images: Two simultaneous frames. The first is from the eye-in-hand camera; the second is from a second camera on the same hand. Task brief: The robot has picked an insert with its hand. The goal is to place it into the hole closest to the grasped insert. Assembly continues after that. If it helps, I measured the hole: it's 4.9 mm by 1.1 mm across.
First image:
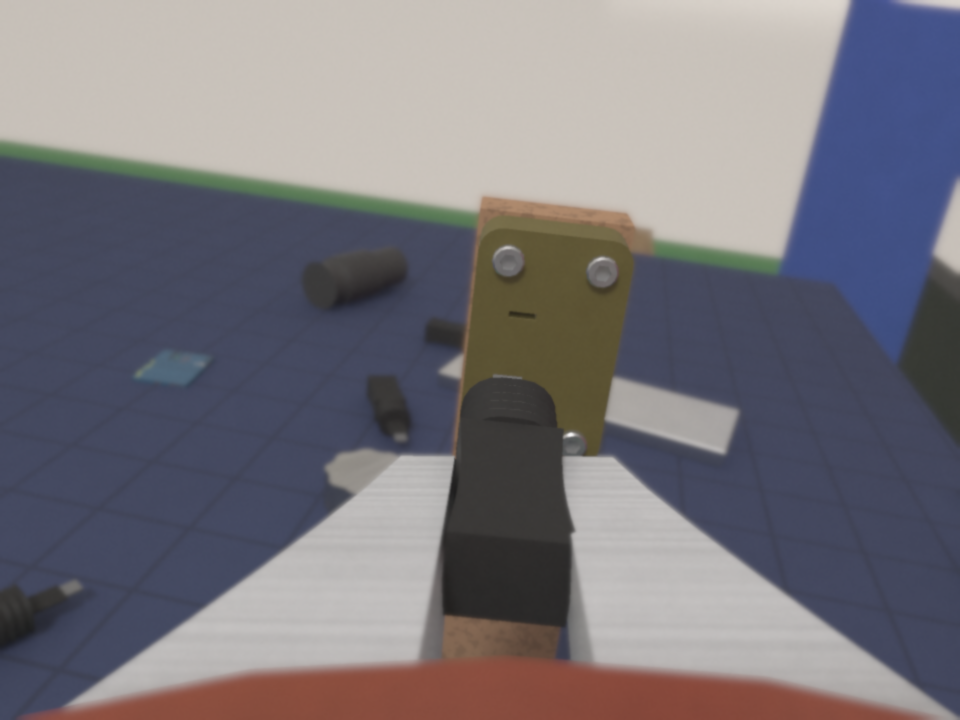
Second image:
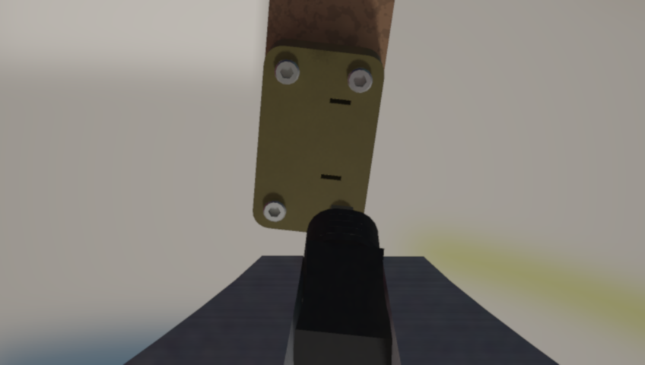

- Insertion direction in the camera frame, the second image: [0.02, -0.38, 0.93]
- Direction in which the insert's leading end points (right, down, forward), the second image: [0.03, -0.38, 0.92]
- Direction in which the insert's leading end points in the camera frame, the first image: [0.03, -0.38, 0.92]
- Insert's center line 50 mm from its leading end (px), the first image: [507, 580]
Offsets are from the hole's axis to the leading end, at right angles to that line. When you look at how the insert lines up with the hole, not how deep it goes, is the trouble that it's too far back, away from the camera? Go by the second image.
No
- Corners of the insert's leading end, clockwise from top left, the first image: [493, 374], [522, 377], [521, 381], [492, 378]
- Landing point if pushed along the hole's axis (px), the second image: [341, 168]
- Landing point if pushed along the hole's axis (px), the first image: [508, 327]
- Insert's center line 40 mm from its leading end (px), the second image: [341, 321]
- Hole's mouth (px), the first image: [522, 315]
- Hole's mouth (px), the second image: [330, 177]
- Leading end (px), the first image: [507, 377]
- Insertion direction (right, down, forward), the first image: [0.04, -0.39, 0.92]
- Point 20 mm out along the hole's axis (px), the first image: [523, 358]
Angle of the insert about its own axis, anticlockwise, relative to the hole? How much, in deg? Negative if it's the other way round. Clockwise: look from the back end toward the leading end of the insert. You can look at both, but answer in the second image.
1
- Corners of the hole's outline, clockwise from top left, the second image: [321, 174], [341, 176], [340, 180], [320, 178]
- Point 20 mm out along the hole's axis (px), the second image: [329, 212]
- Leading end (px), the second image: [342, 207]
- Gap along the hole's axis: 22.5 mm
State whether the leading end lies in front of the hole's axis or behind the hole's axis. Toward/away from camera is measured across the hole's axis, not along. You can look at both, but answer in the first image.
Behind
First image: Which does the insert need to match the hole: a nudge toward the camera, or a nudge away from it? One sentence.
It needs a nudge toward the camera.
